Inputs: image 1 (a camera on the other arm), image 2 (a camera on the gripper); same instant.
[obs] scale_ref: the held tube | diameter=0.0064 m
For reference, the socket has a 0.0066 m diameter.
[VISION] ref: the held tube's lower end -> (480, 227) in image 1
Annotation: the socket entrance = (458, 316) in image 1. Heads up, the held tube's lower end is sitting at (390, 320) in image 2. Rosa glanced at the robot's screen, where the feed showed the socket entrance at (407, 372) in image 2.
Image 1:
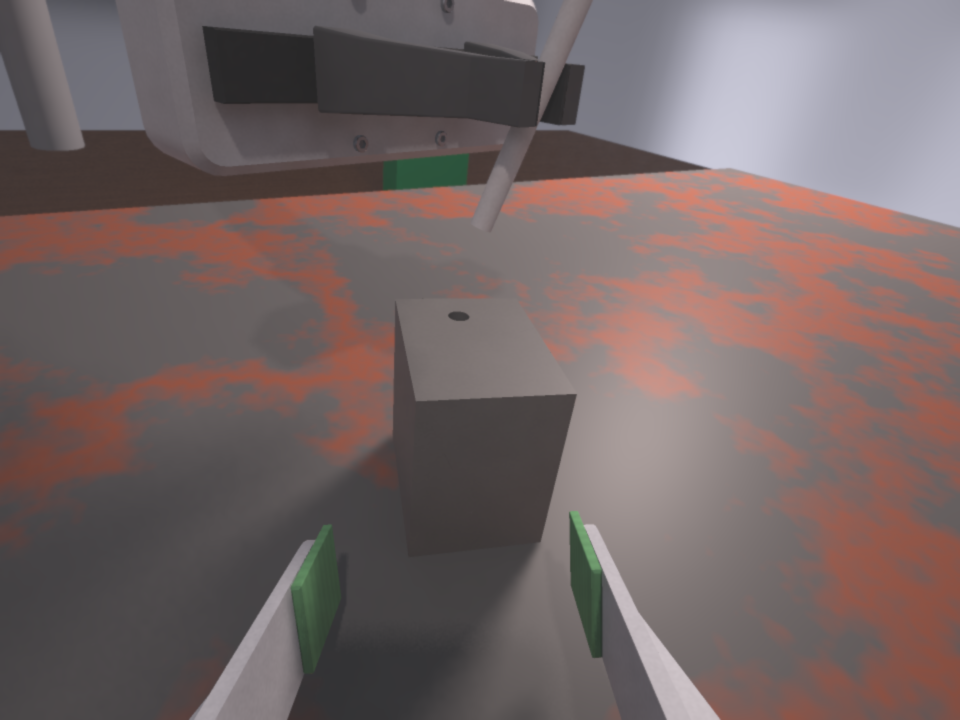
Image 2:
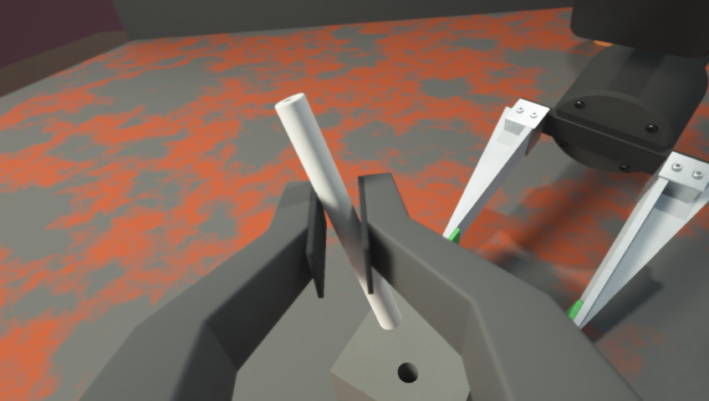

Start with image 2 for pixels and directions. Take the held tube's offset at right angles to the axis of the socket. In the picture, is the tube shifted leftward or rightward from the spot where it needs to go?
It's shifted leftward.
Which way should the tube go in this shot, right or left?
It should go right.
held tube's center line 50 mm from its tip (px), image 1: (562, 36)
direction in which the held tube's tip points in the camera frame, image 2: [0.37, 0.83, 0.42]
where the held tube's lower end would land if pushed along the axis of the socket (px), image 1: (471, 314)
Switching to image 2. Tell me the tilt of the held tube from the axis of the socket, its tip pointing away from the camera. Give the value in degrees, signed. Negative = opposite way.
-9
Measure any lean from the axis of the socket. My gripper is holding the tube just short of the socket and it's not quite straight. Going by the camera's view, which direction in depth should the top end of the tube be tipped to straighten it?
Toward the camera
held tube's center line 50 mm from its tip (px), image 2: (318, 163)
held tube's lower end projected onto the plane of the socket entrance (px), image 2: (393, 369)
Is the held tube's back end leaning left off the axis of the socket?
yes
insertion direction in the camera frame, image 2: [0.11, 0.79, 0.60]
